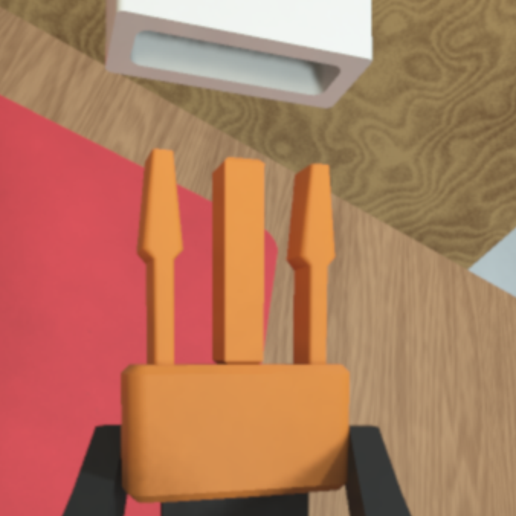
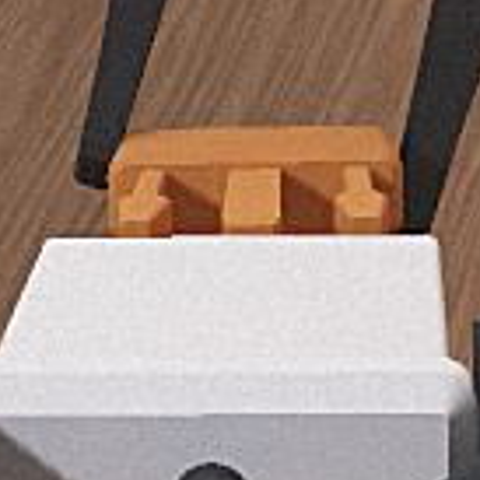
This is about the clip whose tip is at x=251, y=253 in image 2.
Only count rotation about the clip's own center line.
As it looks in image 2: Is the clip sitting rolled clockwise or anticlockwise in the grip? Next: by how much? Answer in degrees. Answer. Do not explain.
17° anticlockwise
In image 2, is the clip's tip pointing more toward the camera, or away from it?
Toward
